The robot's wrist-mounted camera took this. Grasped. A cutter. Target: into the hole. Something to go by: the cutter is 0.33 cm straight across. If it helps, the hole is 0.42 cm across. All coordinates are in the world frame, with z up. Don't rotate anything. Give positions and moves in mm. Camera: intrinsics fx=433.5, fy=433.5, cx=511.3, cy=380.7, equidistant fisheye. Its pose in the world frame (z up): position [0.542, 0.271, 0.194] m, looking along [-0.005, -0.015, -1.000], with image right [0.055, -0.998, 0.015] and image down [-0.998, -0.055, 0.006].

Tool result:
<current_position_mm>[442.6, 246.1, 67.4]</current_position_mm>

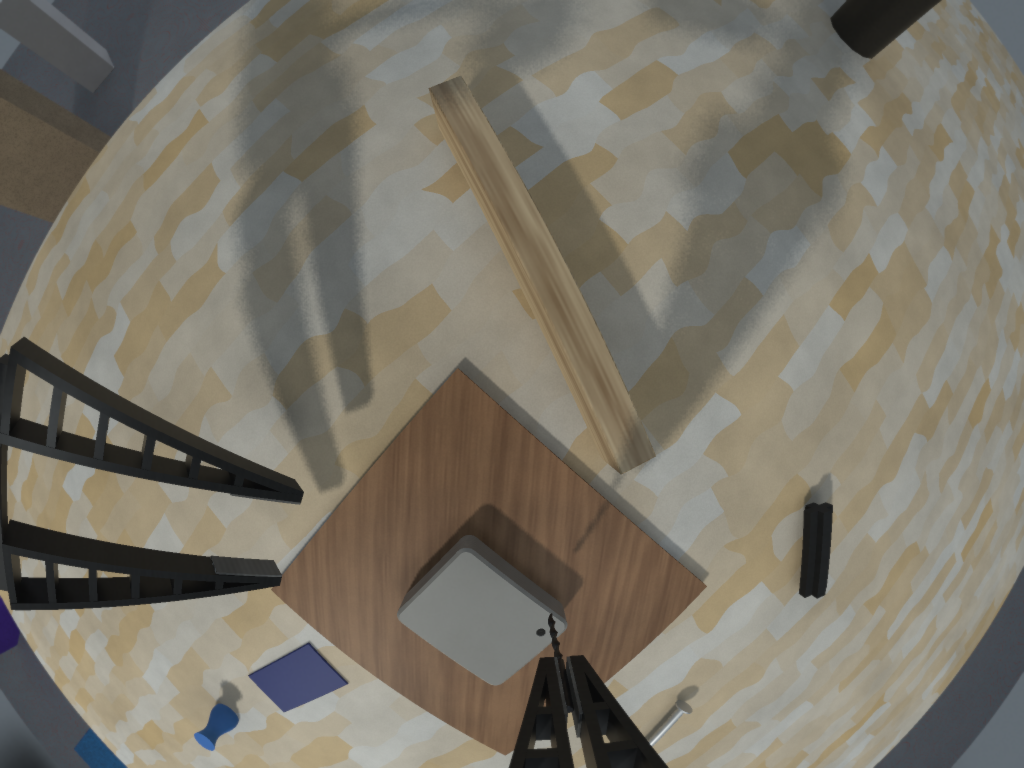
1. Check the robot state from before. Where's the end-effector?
[442.6, 246.1, 67.4]
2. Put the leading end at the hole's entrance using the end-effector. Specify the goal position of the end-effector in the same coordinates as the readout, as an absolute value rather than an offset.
[429.8, 248.7, 61.3]
